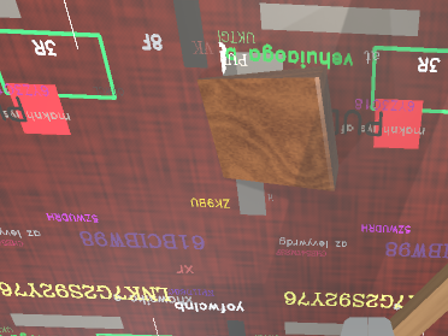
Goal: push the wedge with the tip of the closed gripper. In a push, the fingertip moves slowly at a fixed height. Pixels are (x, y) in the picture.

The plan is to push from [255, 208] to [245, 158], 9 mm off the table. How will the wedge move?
It slides, and turns clockwise by about 15° (seen from above).
